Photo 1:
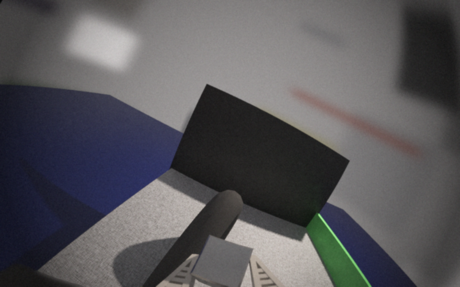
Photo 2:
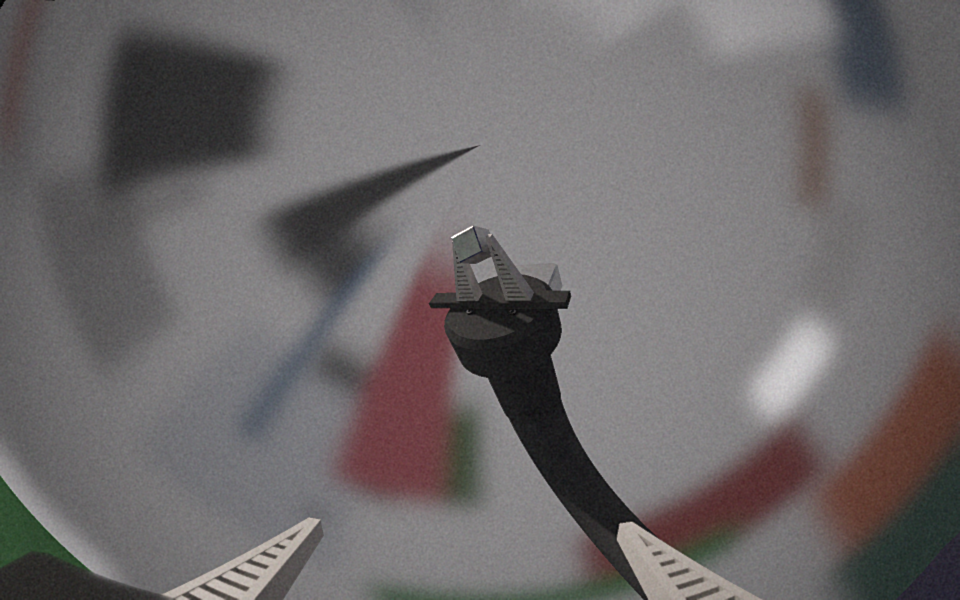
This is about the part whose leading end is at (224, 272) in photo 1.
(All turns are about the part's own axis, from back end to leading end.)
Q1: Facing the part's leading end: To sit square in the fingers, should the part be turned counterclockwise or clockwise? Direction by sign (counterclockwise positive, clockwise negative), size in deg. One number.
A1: -19

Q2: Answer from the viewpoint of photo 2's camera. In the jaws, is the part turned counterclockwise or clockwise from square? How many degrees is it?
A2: counterclockwise, 19 degrees

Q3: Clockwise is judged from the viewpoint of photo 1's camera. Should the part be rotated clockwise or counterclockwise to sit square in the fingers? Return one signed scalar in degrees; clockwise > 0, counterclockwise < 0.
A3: -19

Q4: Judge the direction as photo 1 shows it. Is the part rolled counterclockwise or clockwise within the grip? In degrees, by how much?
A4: clockwise, 19 degrees
